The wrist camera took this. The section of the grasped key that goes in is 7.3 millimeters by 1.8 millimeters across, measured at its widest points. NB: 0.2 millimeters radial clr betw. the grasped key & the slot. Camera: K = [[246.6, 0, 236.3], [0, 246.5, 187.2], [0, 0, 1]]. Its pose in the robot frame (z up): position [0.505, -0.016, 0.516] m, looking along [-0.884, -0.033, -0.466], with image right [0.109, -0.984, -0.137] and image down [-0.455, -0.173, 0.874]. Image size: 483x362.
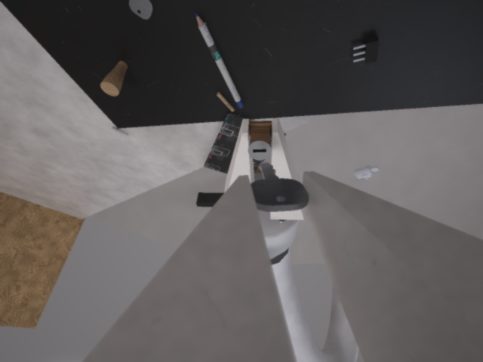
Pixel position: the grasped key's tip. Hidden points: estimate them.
[266, 164]
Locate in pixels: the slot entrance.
[259, 150]
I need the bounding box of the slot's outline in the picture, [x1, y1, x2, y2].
[252, 149, 266, 152]
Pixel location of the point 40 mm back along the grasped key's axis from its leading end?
[280, 200]
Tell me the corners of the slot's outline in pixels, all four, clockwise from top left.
[252, 149], [266, 149], [266, 152], [252, 152]
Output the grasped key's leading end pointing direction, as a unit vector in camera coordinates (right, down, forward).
[-0.03, -0.46, 0.89]
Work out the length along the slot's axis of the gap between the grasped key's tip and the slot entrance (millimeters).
8.6 mm
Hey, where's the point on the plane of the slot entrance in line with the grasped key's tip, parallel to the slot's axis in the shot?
[266, 154]
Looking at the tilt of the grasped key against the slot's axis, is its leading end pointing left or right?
Left
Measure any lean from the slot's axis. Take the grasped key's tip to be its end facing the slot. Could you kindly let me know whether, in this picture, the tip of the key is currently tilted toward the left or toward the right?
The tip is tilted toward the left.
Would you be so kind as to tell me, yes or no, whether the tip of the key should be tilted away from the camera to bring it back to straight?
No
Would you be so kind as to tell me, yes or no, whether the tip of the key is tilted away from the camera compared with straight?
Yes
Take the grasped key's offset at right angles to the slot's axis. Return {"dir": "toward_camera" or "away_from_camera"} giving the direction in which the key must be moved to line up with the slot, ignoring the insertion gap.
{"dir": "toward_camera"}
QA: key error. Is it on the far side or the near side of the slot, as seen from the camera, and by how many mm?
Far side, 2.8 mm
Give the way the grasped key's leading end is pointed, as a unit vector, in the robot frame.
[-0.58, 0.08, -0.81]
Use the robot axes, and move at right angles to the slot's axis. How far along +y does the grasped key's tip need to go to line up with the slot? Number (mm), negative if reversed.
4.4
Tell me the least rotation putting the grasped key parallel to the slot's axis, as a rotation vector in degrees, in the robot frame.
[-5, -17, 2]
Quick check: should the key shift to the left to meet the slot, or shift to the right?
It should shift to the left.
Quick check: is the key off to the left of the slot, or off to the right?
It's off to the right.
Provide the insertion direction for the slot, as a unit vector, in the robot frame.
[-0.32, 0.00, -0.95]
